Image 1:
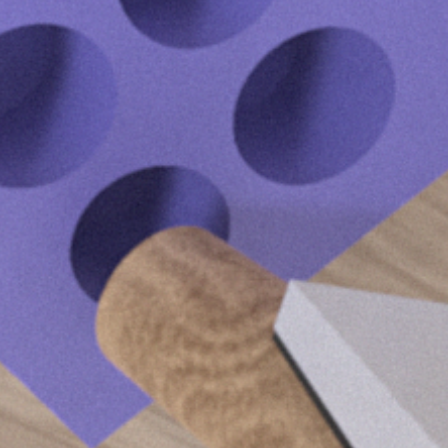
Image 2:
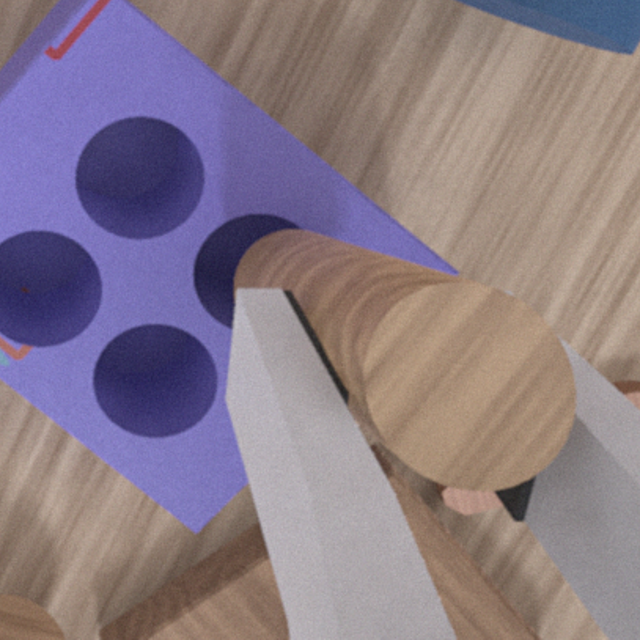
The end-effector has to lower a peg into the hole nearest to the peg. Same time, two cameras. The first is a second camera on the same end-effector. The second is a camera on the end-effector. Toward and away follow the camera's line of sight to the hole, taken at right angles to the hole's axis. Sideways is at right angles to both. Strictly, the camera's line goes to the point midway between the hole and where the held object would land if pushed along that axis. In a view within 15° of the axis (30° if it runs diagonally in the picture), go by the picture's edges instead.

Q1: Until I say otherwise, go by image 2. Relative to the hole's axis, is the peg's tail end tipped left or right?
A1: Left

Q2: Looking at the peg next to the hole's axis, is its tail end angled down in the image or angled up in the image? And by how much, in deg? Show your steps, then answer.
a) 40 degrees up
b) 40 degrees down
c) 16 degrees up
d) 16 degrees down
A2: Tip at (298, 292)
30 mm back along its center line: (383, 338)
If it were straight, that would be at (389, 408)
The difference has a component of 64.4 px up in the image
At about 7.99 px/mm, that's 64.4 / 7.99 = 8.1 mm
Its tail end leans asin(8.1 / 30) = 16° that way, so its tip points down in the image
So: c
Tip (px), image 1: (162, 298)
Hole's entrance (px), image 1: (150, 241)
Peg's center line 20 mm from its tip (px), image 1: (301, 404)
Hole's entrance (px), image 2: (257, 274)
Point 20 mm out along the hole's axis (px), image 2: (302, 337)
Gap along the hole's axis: 5.9 mm
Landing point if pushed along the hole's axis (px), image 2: (284, 276)
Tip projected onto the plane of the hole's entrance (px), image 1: (139, 271)
